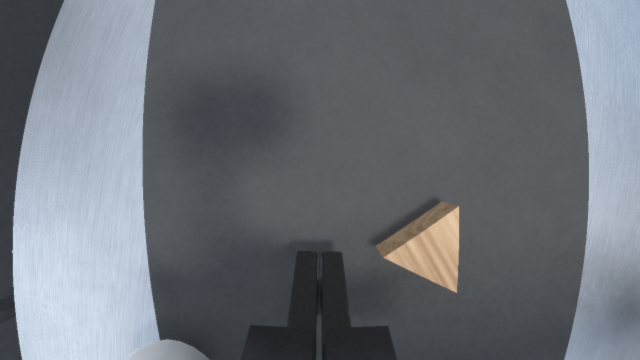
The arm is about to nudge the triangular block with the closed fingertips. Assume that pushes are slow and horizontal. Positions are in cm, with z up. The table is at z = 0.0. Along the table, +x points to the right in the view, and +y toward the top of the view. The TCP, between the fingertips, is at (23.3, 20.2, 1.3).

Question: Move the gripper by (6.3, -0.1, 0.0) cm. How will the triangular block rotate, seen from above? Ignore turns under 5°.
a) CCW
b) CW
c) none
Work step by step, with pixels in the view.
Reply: The push goes from (319, 268) to (440, 265).
In the view, it goes mostly right.
The center of mass is at (427, 247).
The push's line passes below the center of mass.
Pushing right, below the center of mass, turns it counterclockwise.
Answer: a
